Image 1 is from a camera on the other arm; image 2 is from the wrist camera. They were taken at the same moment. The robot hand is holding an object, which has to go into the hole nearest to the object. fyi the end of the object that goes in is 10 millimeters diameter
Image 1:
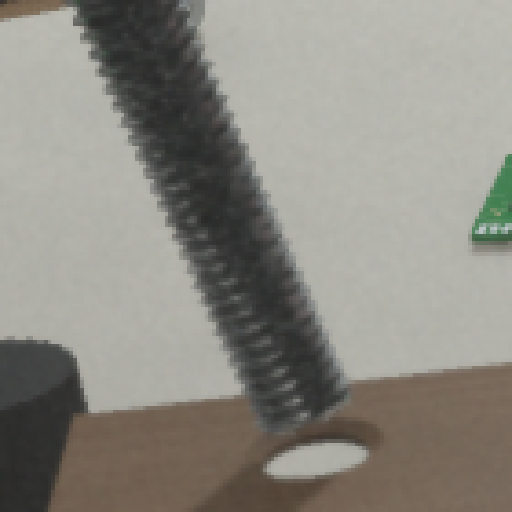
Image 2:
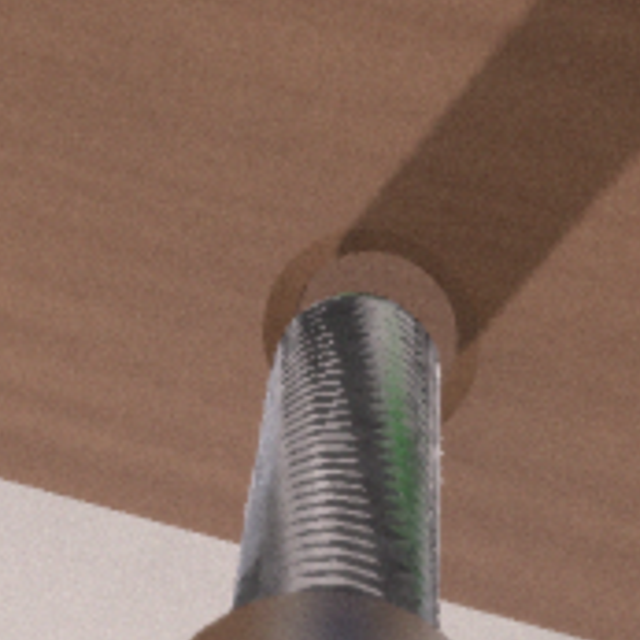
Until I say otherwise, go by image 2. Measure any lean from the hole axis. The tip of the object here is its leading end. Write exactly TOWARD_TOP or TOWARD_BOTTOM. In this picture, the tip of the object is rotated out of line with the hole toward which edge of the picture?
TOWARD_TOP
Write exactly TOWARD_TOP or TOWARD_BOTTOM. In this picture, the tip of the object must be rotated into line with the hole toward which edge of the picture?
TOWARD_BOTTOM
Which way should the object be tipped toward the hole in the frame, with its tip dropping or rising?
dropping
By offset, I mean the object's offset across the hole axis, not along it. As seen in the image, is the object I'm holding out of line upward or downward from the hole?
downward
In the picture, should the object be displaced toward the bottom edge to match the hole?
No
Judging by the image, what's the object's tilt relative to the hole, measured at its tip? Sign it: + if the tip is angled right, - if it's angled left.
-12°
